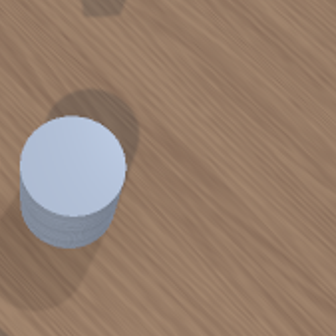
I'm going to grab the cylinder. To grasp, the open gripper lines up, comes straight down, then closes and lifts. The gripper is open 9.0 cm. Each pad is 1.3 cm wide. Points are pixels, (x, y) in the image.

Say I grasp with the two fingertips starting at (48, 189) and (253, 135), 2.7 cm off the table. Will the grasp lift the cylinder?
No.
